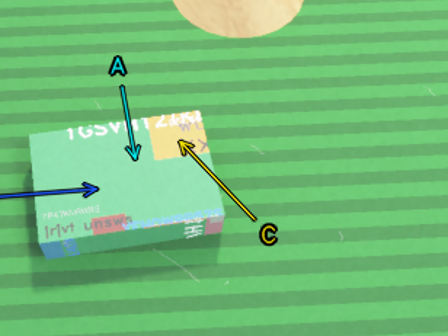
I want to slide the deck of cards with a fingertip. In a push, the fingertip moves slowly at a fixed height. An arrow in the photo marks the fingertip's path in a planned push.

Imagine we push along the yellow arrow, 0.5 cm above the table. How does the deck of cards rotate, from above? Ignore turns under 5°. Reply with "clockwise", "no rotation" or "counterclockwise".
counterclockwise
